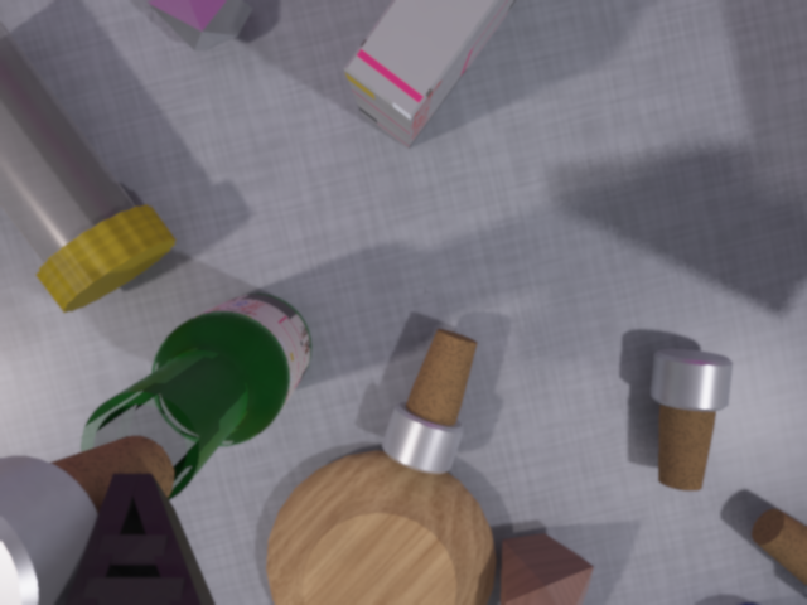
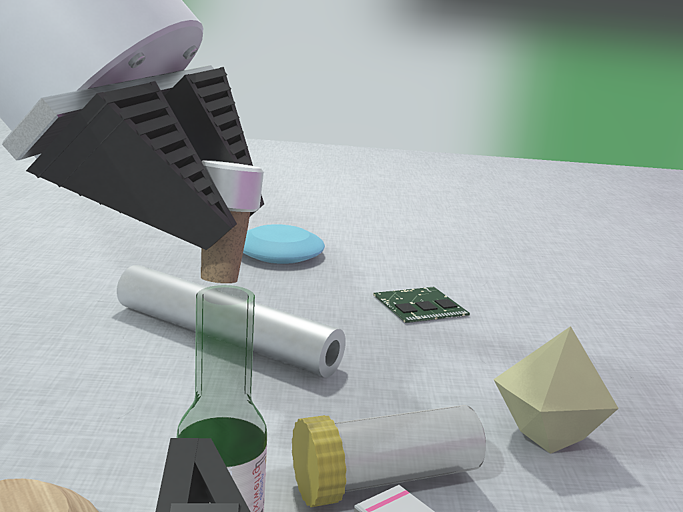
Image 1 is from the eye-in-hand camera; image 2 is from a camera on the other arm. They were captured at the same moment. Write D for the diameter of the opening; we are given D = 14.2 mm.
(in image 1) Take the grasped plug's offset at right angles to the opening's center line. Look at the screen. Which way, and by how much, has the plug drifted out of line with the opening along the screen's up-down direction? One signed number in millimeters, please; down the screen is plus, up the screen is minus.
+1.5 mm
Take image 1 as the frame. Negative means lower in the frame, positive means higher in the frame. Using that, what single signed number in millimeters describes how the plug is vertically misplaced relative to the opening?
-1.5 mm
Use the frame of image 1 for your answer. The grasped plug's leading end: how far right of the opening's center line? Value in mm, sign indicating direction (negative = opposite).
+1.9
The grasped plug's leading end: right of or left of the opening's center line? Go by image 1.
Right
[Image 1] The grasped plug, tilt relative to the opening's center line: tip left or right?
Right
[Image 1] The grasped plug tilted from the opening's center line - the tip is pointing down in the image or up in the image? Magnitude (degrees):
1° down
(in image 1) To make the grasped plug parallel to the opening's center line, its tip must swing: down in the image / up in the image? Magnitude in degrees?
1° up
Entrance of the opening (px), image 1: [140, 449]
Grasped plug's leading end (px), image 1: [138, 473]
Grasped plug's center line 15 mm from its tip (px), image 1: [73, 511]
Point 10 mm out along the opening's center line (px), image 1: [114, 472]
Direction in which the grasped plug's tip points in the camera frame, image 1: [0.19, -0.10, 0.98]
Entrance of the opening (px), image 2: [225, 296]
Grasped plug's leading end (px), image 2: [219, 279]
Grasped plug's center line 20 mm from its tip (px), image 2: [226, 214]
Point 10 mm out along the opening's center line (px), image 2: [226, 265]
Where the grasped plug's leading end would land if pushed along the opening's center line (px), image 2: [218, 297]
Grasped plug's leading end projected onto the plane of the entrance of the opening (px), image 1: [152, 459]
